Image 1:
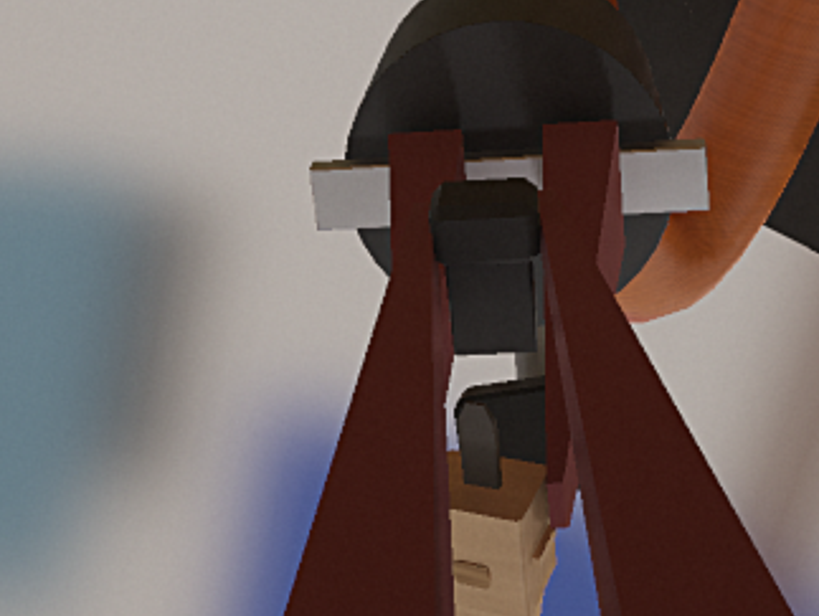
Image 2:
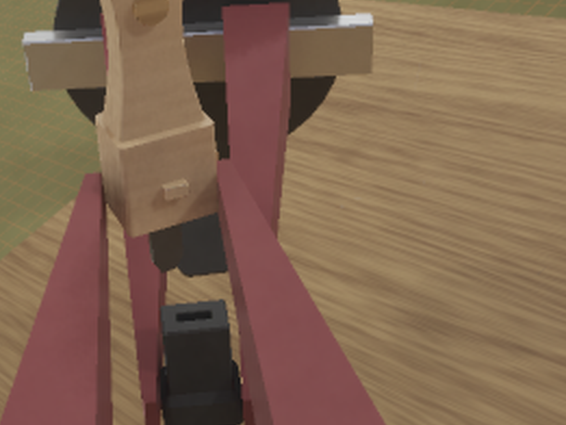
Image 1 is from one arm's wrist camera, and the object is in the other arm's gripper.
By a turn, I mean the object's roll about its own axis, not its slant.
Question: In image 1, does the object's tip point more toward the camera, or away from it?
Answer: Toward
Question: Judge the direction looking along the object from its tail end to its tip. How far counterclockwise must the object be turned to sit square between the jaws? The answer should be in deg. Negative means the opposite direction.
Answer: -19
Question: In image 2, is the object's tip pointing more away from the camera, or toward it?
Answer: Away
